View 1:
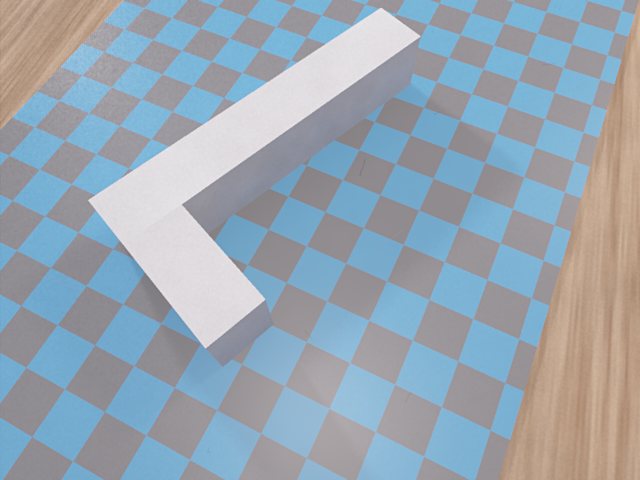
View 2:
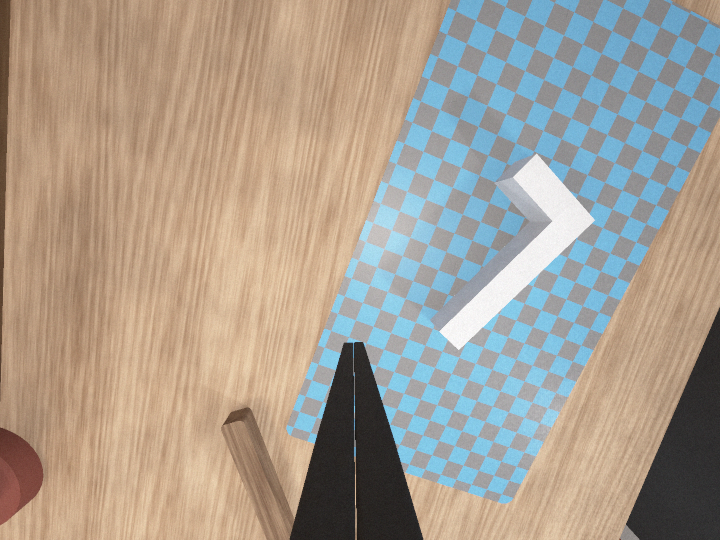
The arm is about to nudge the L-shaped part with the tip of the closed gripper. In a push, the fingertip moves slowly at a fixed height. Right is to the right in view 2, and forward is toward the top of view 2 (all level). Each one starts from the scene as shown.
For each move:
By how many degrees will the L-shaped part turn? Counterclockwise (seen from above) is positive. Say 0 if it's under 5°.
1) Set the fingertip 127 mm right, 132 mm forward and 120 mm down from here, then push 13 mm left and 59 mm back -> 0
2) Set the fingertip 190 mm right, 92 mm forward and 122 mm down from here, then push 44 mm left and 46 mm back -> 0
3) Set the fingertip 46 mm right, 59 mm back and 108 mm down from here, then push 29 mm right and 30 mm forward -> 0
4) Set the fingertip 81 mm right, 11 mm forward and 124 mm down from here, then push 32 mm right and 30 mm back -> 20
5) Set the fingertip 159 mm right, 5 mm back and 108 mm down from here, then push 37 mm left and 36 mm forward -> 0
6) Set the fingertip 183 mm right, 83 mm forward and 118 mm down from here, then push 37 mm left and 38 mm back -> 0
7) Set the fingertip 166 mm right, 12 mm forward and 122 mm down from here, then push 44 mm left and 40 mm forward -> 31
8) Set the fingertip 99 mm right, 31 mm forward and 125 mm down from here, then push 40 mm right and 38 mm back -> 30
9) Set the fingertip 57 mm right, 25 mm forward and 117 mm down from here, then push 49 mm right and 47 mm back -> 17
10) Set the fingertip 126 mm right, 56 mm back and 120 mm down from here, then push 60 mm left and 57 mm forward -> -30
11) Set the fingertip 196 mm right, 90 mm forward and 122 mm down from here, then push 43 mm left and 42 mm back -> 0
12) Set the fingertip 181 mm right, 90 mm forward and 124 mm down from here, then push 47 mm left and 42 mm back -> 7
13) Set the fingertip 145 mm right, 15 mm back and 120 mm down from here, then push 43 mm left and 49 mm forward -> -34
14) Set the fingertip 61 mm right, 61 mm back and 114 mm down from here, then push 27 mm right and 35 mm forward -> 0
